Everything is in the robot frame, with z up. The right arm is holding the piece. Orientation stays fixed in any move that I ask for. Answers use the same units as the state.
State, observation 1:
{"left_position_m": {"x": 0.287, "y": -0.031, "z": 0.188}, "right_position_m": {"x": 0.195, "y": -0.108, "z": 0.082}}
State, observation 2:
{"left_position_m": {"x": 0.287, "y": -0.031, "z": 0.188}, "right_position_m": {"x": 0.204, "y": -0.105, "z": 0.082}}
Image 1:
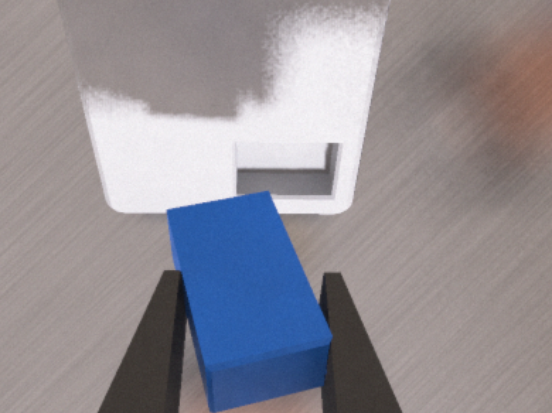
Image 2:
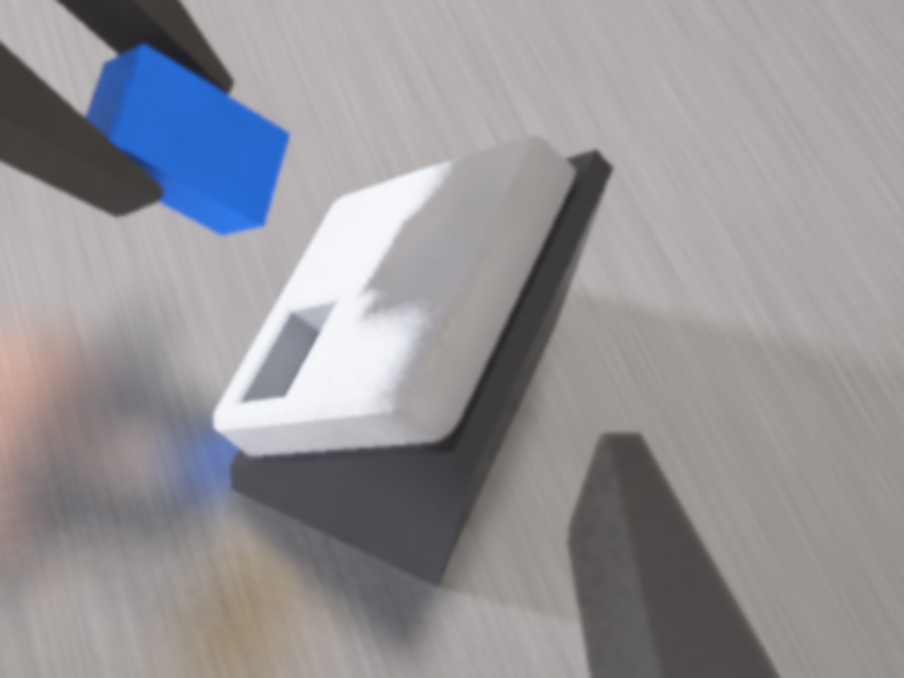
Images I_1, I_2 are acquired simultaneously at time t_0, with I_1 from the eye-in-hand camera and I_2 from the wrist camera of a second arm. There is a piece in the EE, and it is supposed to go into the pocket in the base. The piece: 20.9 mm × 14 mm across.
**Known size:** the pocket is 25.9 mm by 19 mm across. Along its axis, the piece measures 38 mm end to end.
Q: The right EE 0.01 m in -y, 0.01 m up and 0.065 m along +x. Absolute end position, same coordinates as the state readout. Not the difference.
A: {"x": 0.269, "y": -0.115, "z": 0.092}
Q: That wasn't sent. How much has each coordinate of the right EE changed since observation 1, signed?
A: {"x": 0.009, "y": 0.003, "z": 0.000}
